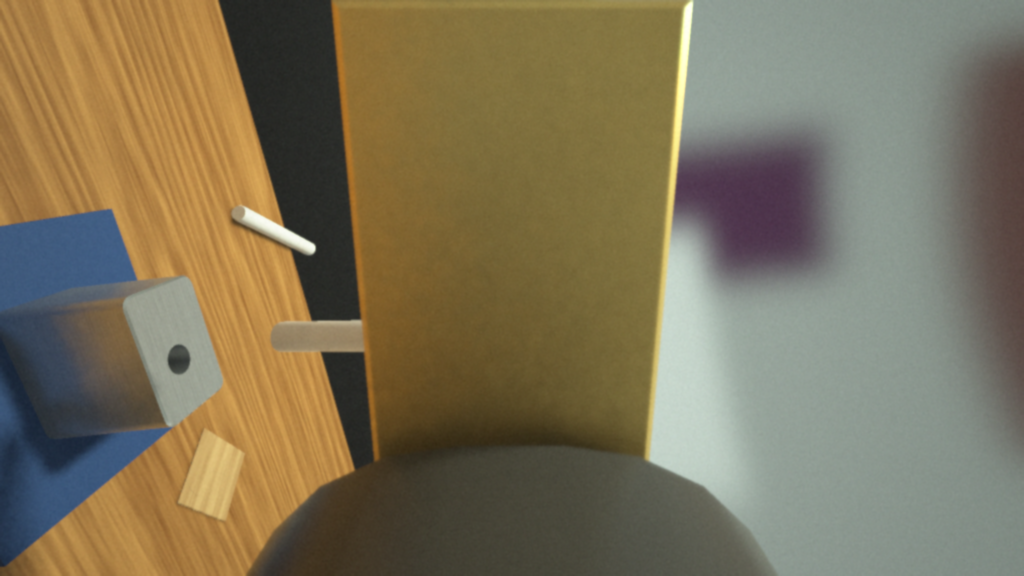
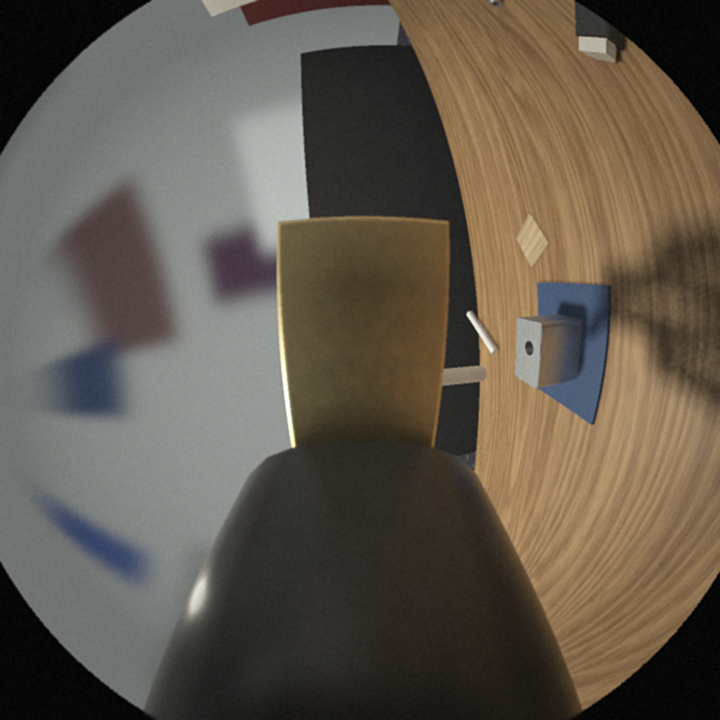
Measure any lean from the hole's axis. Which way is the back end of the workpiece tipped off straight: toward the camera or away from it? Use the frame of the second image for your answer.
The back end is tipped toward the camera.
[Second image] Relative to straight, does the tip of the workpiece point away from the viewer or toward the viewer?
away
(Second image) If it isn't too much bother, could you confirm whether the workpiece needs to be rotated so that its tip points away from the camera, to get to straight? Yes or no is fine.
No
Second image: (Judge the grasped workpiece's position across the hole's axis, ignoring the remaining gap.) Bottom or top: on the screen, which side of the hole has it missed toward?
bottom
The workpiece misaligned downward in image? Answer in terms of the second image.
Yes
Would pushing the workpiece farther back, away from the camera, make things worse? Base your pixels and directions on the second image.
No
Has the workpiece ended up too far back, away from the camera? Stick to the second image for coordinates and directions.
No
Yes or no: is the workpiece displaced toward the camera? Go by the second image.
Yes
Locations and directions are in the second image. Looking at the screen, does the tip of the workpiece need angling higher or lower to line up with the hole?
Higher
